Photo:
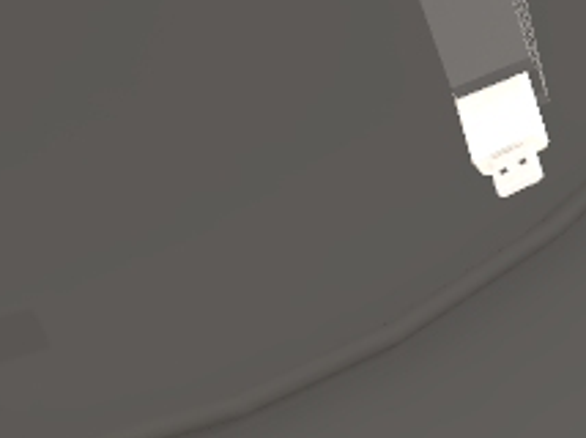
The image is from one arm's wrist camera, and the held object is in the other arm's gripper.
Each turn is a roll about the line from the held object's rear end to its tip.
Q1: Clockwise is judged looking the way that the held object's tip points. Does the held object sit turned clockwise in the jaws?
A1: Yes
